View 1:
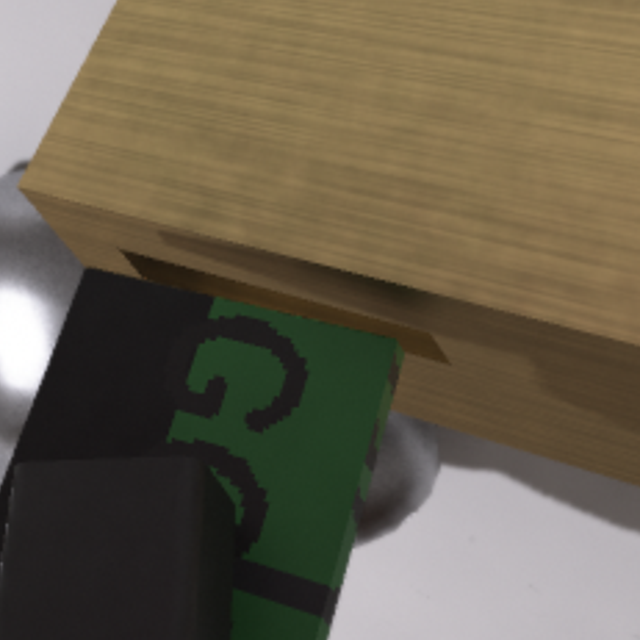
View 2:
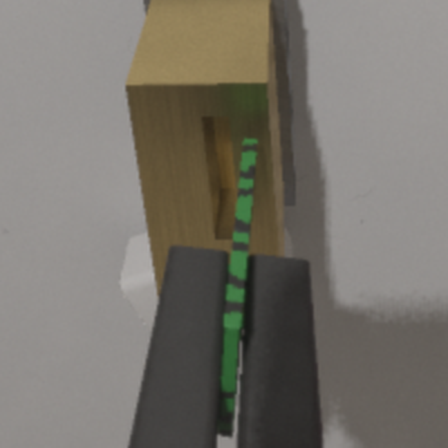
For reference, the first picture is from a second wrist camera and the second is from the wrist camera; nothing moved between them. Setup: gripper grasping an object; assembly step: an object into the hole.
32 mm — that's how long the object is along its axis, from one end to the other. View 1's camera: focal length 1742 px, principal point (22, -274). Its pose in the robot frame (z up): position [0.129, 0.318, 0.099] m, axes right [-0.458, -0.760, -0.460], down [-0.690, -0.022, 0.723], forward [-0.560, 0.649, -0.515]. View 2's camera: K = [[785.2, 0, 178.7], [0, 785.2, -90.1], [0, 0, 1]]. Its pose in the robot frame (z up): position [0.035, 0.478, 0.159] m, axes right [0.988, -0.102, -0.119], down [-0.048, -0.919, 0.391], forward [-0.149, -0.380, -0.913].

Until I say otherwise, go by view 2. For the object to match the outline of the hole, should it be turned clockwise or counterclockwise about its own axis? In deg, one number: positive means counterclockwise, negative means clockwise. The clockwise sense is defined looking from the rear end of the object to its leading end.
7
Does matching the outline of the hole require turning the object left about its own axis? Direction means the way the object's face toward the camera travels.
yes
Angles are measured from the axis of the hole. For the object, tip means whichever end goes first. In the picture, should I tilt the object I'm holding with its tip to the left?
Yes
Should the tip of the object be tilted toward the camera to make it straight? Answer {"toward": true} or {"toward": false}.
{"toward": false}
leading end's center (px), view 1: (238, 306)
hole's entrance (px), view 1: (275, 303)
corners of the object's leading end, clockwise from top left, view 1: (86, 264), (398, 338), (405, 351), (96, 277)
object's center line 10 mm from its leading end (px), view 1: (192, 444)
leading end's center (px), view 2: (247, 192)
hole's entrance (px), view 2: (221, 180)
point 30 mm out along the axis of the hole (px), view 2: (206, 338)
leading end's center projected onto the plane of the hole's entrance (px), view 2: (247, 180)
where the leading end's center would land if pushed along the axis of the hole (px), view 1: (253, 273)
